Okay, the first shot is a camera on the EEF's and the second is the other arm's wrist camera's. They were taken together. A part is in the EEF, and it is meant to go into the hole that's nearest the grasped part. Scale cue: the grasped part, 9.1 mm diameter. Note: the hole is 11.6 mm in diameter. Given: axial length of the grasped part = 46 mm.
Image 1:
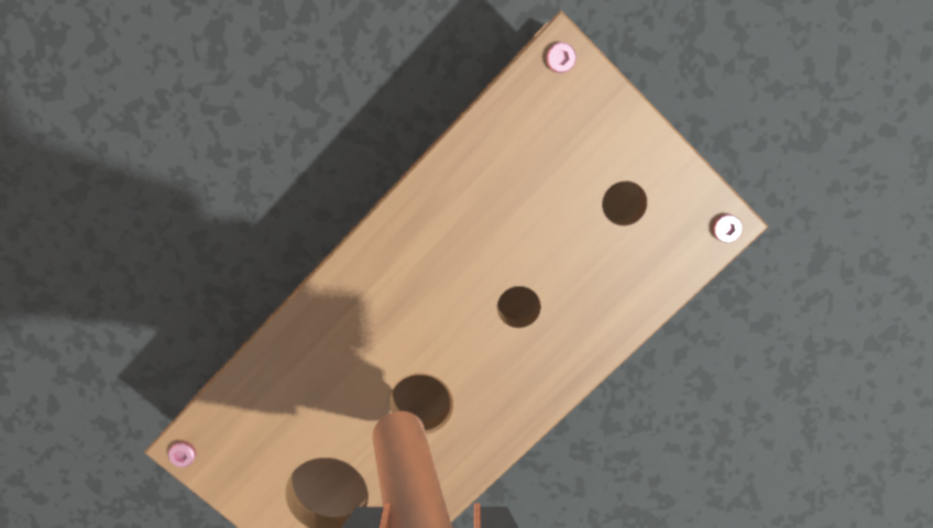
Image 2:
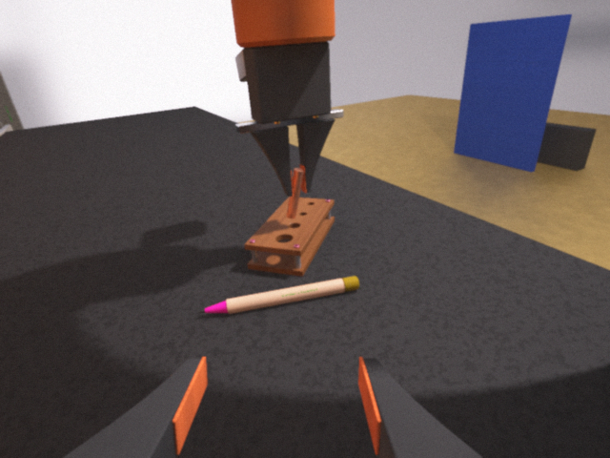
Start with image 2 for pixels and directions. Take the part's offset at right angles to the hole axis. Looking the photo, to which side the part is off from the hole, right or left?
Left
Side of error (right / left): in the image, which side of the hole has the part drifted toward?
Left
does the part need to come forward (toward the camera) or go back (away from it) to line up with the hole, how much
back, 2.0 mm
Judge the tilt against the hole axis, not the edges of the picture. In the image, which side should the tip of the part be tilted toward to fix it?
Right
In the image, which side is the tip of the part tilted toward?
Left
